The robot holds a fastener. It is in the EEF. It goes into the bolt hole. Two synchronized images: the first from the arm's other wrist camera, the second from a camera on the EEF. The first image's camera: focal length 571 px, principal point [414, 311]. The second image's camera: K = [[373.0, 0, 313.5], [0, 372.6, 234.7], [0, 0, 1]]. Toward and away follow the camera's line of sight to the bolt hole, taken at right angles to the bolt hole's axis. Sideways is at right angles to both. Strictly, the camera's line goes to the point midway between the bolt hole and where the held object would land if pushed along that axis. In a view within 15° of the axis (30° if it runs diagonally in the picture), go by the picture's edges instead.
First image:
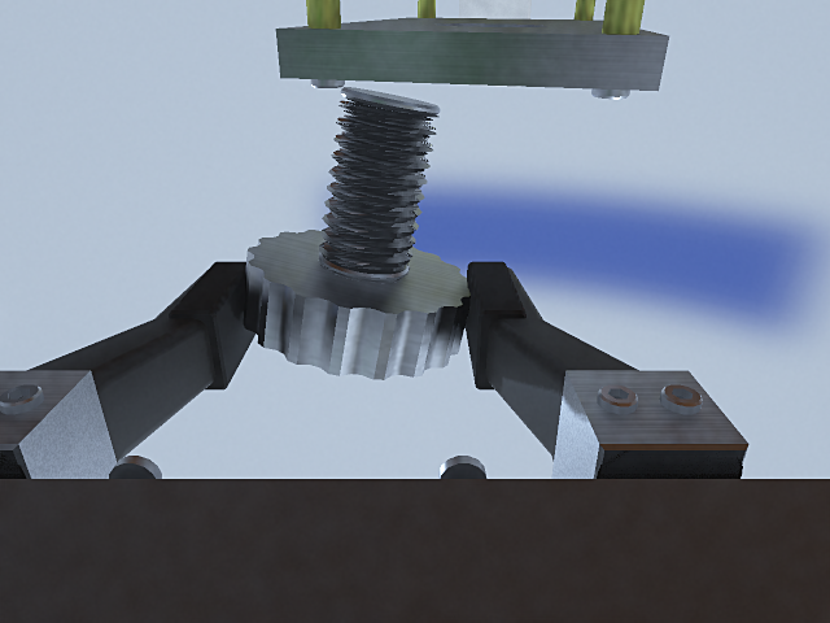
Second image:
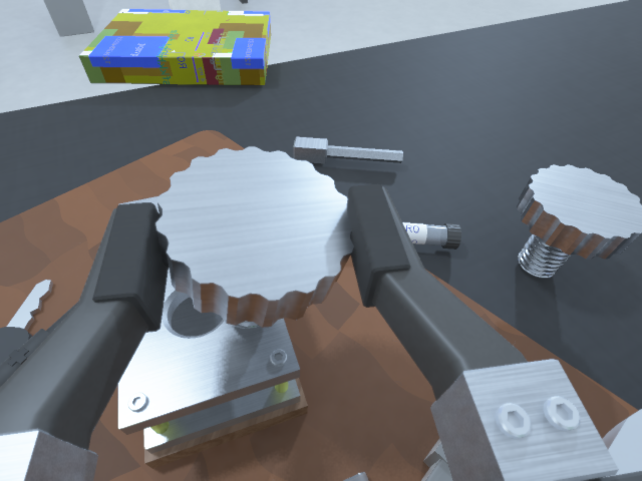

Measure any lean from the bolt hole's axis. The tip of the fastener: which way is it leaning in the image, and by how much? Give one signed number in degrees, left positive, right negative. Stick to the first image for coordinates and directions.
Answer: -10.1°

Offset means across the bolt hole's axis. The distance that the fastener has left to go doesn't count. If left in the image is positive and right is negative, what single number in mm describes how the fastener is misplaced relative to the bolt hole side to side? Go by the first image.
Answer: +18 mm

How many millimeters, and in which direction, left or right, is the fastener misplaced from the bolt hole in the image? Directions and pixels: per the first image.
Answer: 18 mm, left

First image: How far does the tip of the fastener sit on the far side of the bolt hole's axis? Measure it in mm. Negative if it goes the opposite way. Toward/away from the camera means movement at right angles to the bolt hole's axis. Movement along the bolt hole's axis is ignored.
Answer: -4

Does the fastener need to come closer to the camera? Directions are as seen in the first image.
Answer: No.

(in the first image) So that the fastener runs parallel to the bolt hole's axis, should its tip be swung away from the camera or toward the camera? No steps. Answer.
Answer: toward

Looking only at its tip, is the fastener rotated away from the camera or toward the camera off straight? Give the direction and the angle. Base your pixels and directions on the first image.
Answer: Away from the camera, 5.7°
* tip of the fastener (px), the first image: [391, 96]
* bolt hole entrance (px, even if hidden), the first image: [487, 64]
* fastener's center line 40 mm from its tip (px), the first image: [359, 290]
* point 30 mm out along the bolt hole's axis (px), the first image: [477, 215]
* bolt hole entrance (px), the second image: [196, 307]
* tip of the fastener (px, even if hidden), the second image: [246, 302]
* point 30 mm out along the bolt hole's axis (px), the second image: [175, 254]
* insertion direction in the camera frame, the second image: [-0.03, 0.67, 0.74]
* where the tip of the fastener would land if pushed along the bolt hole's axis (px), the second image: [248, 311]
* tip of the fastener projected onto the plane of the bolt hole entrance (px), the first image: [391, 65]

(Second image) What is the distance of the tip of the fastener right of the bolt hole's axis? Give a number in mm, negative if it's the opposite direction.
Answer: 17

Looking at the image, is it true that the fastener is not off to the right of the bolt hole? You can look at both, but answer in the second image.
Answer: No
